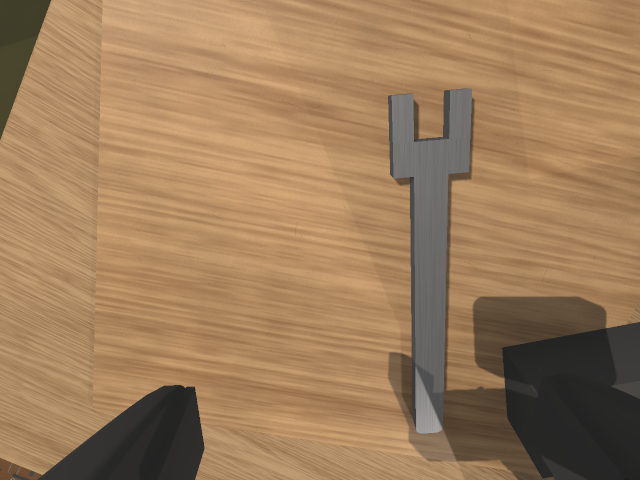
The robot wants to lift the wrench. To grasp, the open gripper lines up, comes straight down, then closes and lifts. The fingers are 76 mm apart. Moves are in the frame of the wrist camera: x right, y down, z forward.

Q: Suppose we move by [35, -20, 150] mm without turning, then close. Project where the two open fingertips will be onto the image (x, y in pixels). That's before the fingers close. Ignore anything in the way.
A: [333, 275] and [461, 271]

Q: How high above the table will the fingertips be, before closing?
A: 6 mm

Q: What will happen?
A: It's held firmly, and lifts cleanly.
